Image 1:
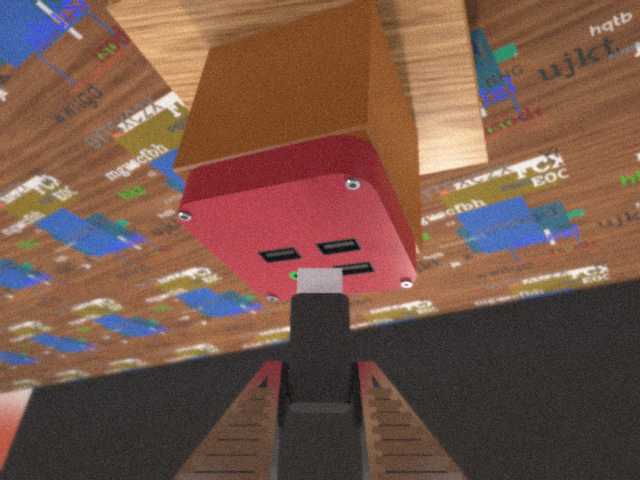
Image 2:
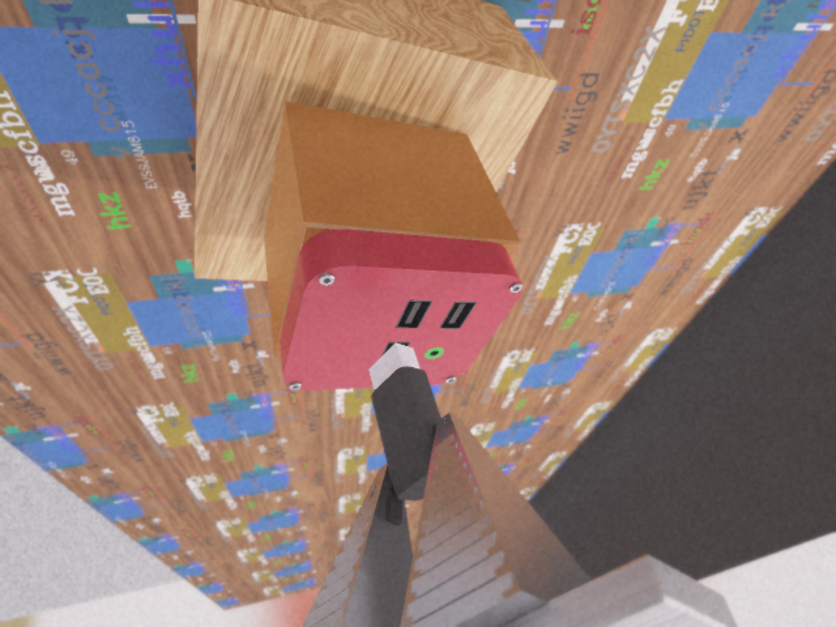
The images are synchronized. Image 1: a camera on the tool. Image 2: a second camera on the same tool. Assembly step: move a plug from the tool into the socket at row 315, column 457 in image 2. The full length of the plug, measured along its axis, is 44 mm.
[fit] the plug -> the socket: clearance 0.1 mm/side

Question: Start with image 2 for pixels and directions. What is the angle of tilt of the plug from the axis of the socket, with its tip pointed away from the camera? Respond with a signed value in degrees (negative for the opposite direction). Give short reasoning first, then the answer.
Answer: If it were straight, the plug would be seen about 59° from end-on
It's seen about 55° from end-on
Its rear end leans 59 - 55 = 4° toward the camera, so its tip points away from the camera
Answer: 4
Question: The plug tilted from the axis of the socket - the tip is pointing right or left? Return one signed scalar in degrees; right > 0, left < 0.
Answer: -2
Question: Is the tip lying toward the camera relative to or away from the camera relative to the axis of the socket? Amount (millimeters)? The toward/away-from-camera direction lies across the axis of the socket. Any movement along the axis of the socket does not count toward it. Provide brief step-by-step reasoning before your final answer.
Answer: Image 2: tip at (390,358), socket at (457,315)
Image 1: tip at (320,273), socket at (354,269)
Let g be the gap along the axis, d the offset away from image 2's camera, and s the offset to the right in image 2
s ≈ -26.1 mm
In image 2 it looks 5.8 mm out along the axis: 0.84 g + 0.55 d + 0.05 s = 5.8
In image 1 it looks -11.2 mm across the axis (right is positive): -0.65 d + 0.76 s = -11.2
Solving: g = 17.2 mm, d = -13.3 mm
Answer: Toward, 13.3 mm
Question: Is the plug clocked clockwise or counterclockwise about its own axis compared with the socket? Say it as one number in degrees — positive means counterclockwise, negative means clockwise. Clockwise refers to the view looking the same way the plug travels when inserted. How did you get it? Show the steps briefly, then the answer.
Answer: Across its tip, its midline runs from (377,371) to (404,345)
Matched to the socket, that would run from (385,371) to (396,344)
So it's rolled about 22° clockwise
Answer: -22
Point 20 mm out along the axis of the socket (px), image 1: (351,315)
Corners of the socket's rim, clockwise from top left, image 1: (333,266), (368,262), (374,271), (340,275)
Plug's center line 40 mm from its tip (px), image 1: (320,394)
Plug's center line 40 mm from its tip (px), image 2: (423,473)
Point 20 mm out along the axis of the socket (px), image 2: (473,361)
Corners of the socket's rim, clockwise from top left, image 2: (455,302), (475,303), (459,327), (440,327)
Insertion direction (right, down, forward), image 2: [-0.24, -0.79, 0.57]
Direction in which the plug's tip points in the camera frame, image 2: [-0.26, -0.73, 0.63]
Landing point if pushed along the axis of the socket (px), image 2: (380,316)
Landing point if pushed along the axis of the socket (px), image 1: (323,230)
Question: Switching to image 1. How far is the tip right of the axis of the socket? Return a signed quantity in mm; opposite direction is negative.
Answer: -12.1
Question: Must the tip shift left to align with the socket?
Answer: No
